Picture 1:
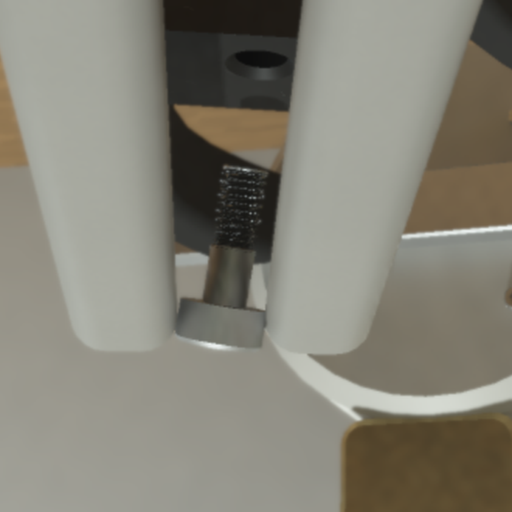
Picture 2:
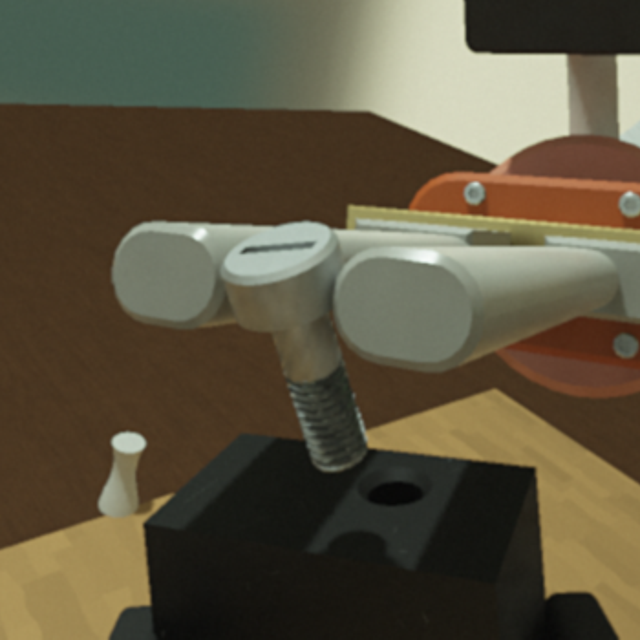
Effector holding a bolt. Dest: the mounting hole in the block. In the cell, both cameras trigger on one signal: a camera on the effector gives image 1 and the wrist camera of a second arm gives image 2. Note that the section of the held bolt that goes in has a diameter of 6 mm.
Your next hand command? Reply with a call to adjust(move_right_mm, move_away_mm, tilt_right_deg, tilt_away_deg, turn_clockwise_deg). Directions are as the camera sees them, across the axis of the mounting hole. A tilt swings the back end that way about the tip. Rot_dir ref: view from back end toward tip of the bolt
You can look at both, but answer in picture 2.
adjust(5.4, 9.8, 10, 11, 0)
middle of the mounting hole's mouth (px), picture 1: [260, 65]
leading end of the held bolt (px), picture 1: [245, 168]
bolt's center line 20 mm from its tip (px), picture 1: [220, 323]
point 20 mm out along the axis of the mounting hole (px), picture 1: [246, 228]
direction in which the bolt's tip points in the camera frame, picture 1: [0.16, -0.98, -0.11]
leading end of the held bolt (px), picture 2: [340, 452]
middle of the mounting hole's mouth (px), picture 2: [394, 485]
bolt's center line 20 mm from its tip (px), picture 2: [285, 274]
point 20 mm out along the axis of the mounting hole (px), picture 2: [380, 309]
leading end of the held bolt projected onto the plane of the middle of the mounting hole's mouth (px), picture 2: [347, 540]
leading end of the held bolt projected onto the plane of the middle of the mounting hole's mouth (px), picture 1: [251, 101]
